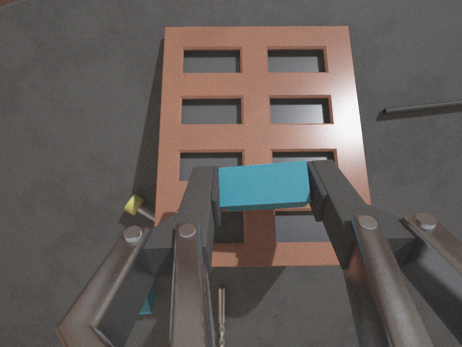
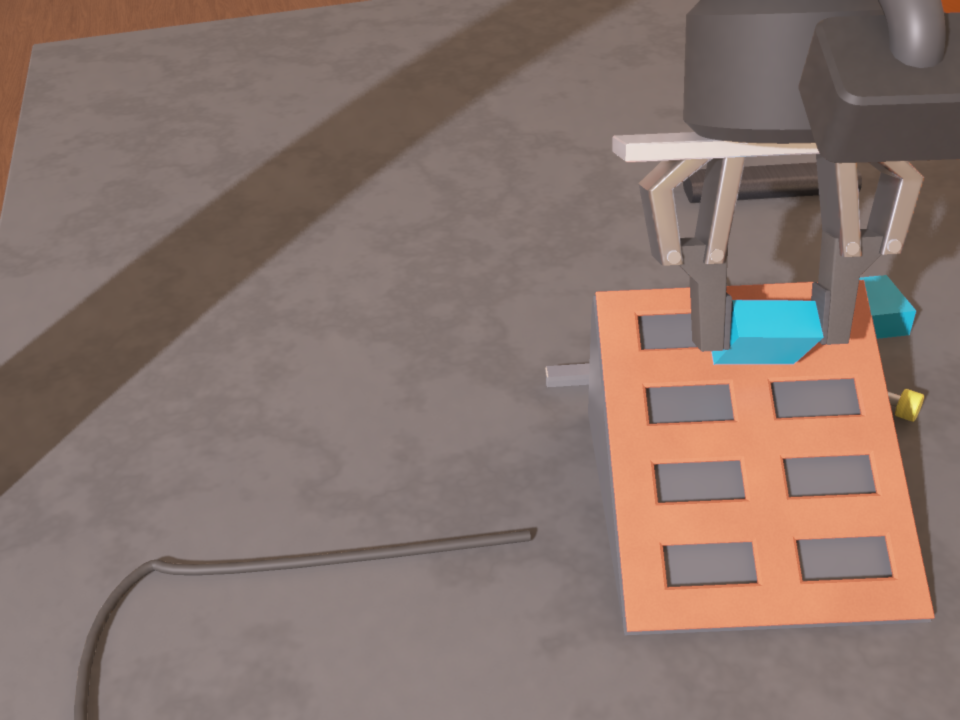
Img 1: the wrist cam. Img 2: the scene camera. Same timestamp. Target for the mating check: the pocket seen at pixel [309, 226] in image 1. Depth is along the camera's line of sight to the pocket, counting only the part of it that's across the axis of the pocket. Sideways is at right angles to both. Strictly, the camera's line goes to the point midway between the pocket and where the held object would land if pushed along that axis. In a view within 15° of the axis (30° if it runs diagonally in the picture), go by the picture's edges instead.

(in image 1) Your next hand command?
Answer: Tilt the gripped workpiece's rear end 10.4 deg to the right, pivoting on its leading end. Shift the gripped workpiece 23.0 mm to the right and 14.5 mm toward the bottom of the picture. Then slide it straight in.
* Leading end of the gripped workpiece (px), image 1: x=265, y=193
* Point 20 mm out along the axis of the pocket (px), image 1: x=323, y=225
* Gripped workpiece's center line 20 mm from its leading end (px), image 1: x=263, y=186
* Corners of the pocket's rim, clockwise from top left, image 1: x=275, y=210, x=340, y=210, x=344, y=241, x=276, y=242
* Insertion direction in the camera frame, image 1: [-0.01, 0.22, 0.98]
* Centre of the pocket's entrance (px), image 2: x=680, y=329
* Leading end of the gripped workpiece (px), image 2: x=750, y=347
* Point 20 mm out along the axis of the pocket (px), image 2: x=688, y=307
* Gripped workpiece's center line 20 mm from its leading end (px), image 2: x=772, y=324
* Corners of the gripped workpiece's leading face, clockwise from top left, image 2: x=707, y=329, x=786, y=329, x=793, y=364, x=713, y=364
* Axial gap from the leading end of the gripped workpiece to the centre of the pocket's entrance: 13.4 mm
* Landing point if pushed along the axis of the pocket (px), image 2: x=743, y=360
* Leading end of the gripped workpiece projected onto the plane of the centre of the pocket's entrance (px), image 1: x=262, y=196
